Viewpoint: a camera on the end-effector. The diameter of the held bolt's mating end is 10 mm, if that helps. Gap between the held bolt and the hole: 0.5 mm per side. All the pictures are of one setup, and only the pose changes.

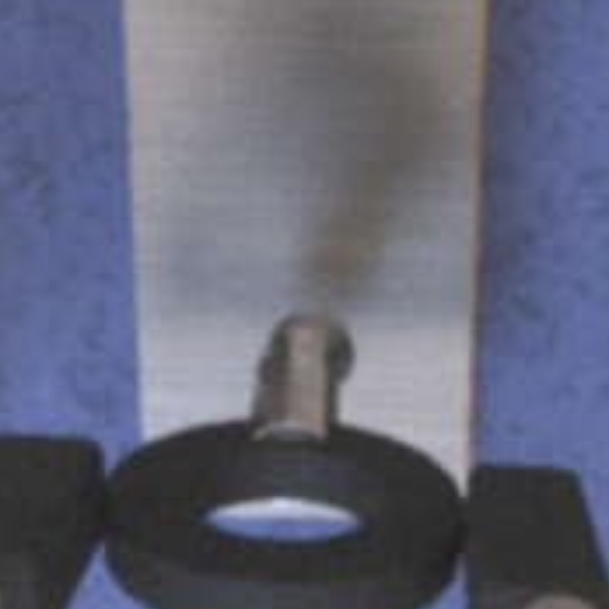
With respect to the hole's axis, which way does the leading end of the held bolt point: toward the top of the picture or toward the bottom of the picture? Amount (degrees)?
8° up

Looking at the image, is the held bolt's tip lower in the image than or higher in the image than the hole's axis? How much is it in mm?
1.4 mm higher
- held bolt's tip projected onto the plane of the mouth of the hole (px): x=304, y=343

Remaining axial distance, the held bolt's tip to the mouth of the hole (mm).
Hard to tell when looking along the axis: about 2 to 24 mm. A look from the side would settle it.

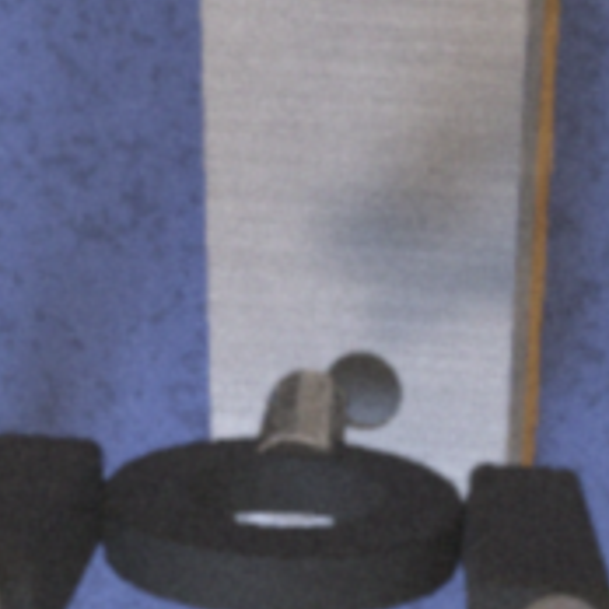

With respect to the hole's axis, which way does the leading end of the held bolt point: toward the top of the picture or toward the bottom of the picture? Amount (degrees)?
0°

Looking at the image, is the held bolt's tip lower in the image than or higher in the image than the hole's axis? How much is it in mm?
4.9 mm higher
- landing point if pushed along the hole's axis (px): x=353, y=355
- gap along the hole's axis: 25.1 mm

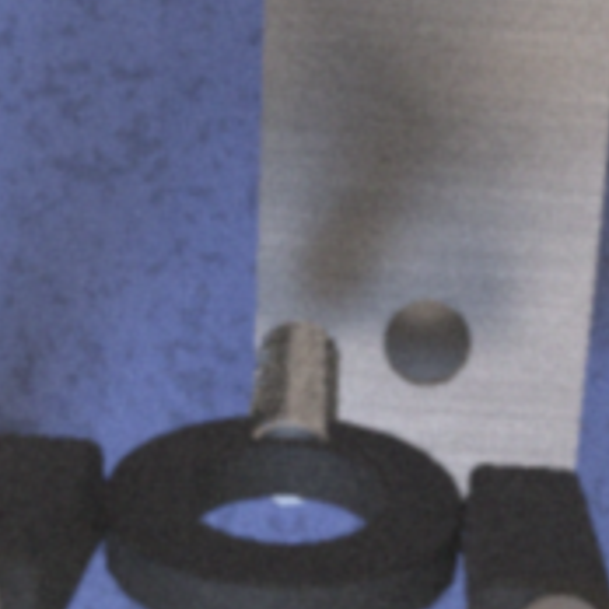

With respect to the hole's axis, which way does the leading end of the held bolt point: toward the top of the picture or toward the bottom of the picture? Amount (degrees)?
9° up

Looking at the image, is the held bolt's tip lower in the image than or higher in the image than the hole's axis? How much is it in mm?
0.9 mm higher
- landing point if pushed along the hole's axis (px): x=303, y=337

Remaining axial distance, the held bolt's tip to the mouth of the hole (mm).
Hard to tell when looking along the axis: about 2 to 23 mm. A look from the side would settle it.

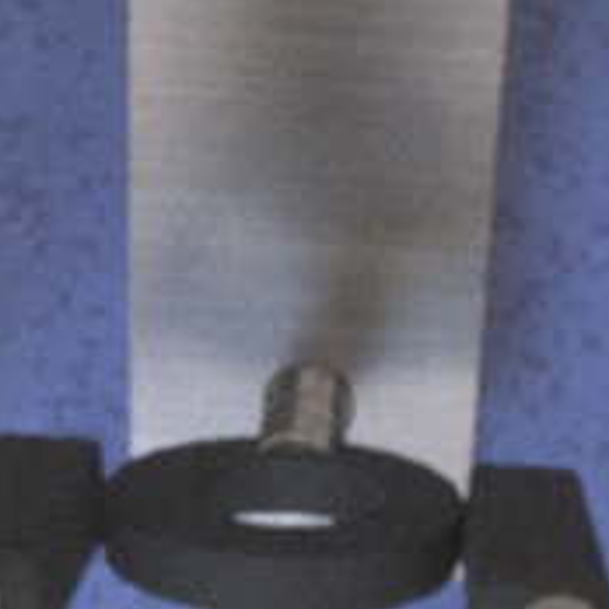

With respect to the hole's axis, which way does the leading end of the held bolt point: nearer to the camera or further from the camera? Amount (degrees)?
0°

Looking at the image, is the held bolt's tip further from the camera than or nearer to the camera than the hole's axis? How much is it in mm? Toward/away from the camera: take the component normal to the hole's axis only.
0.0 mm
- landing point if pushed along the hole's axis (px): x=308, y=406
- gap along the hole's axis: 0.4 mm

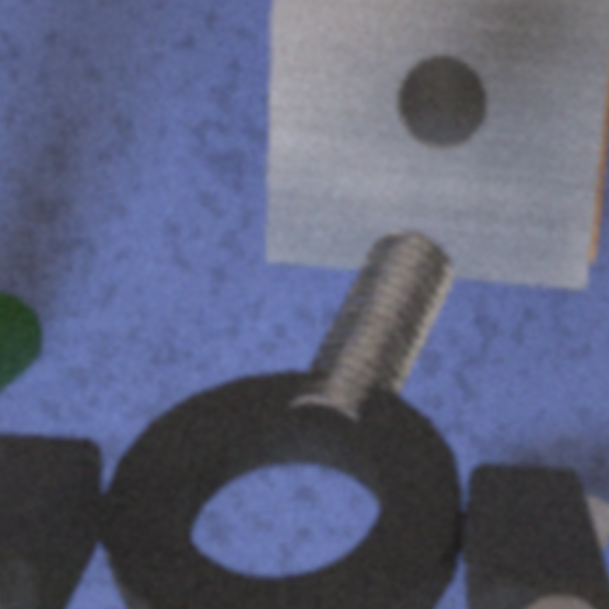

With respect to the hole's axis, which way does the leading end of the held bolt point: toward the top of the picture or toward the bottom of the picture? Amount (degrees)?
28° up

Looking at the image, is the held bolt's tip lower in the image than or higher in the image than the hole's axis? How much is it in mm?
14.0 mm lower
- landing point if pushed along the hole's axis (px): x=432, y=218

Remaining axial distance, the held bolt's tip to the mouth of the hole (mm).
Hard to tell when looking along the axis: about 16 to 38 mm. A look from the side would settle it.

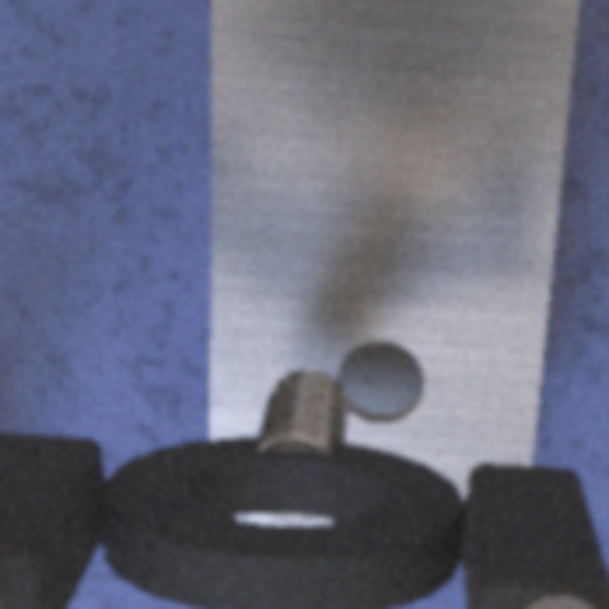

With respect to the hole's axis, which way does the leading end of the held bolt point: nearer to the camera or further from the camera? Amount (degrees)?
5° further
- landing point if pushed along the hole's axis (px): x=315, y=380
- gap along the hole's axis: 9.3 mm
